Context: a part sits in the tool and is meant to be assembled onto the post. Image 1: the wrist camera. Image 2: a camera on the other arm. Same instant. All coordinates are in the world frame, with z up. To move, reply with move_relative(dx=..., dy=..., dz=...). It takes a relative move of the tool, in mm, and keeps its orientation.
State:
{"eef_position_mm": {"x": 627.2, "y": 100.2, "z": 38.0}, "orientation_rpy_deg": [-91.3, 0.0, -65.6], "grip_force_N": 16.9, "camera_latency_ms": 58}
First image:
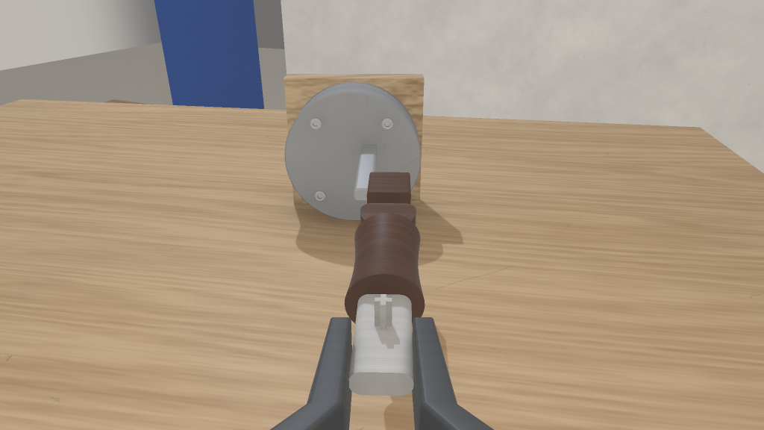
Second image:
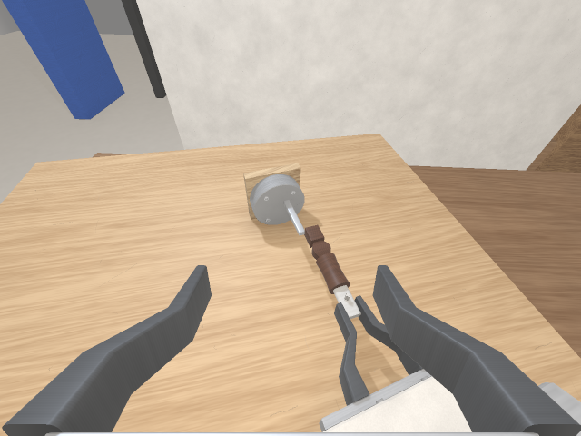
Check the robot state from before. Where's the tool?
{"x": 627.2, "y": 100.2, "z": 38.0}
